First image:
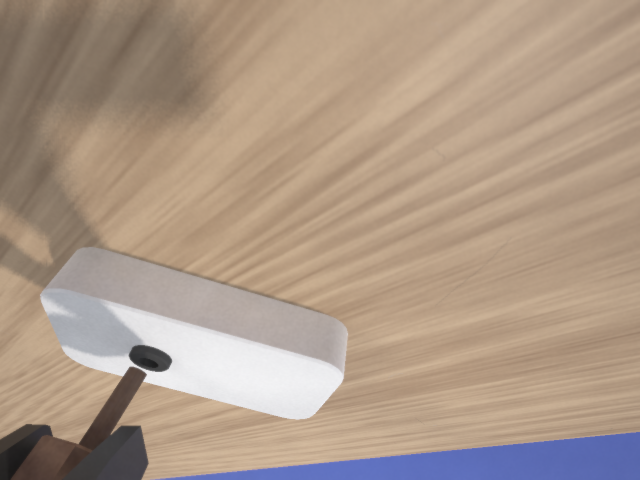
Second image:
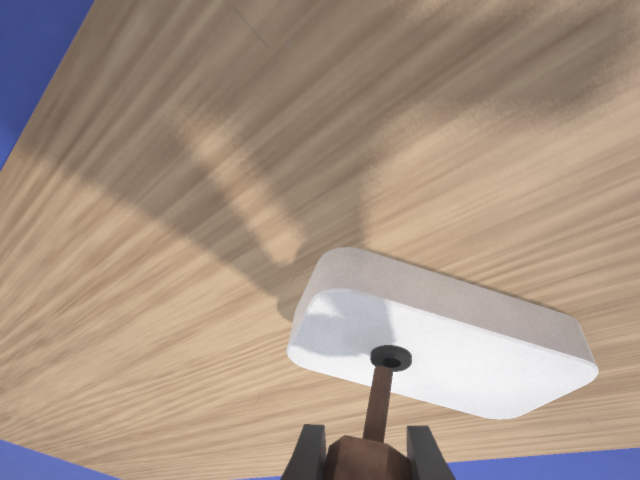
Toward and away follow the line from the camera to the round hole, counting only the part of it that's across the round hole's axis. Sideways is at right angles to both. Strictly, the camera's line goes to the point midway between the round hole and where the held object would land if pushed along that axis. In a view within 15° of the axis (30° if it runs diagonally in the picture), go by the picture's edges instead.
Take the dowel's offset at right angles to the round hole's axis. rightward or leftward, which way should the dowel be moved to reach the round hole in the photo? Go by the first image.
rightward
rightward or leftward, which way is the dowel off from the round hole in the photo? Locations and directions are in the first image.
leftward
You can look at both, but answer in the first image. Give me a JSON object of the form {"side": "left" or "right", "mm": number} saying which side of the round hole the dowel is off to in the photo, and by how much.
{"side": "left", "mm": 1.3}
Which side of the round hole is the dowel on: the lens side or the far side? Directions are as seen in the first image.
the far side
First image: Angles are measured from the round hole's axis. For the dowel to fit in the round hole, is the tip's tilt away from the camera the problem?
No
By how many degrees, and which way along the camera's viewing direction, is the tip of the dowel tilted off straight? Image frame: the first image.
4° toward the camera
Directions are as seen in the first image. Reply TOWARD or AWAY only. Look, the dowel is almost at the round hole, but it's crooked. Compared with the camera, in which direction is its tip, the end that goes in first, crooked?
TOWARD
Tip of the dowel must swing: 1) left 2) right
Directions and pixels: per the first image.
1
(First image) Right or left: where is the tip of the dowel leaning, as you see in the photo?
right
